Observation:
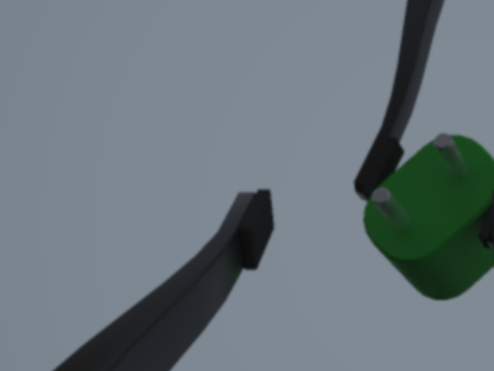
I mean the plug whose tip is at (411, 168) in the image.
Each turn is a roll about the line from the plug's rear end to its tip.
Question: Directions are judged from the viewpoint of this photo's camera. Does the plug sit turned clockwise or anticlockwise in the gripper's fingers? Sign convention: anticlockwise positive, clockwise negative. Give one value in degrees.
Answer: -25

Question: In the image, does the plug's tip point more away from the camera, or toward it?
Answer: toward

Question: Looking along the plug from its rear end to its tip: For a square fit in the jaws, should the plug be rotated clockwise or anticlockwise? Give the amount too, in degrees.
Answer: 25° clockwise
